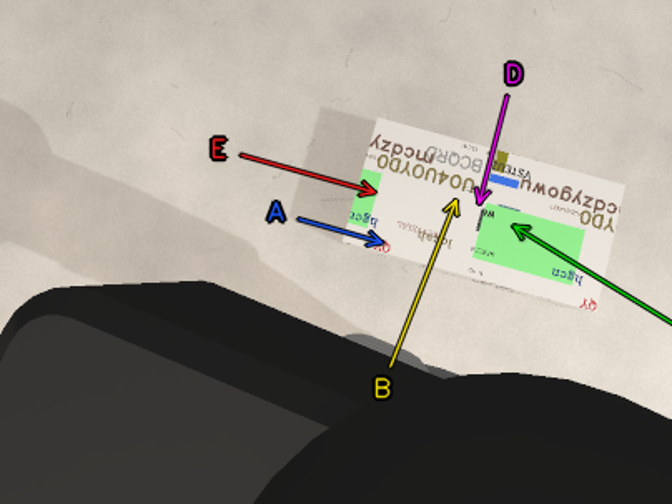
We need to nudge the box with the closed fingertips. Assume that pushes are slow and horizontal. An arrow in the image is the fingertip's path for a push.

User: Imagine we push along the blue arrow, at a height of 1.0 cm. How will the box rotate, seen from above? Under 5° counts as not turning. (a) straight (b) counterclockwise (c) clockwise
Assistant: b

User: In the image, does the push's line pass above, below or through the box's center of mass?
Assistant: Below it

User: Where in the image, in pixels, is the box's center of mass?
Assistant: [476, 217]

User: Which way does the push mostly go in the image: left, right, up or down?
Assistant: right

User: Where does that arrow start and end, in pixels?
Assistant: From [298, 219] to [381, 242]
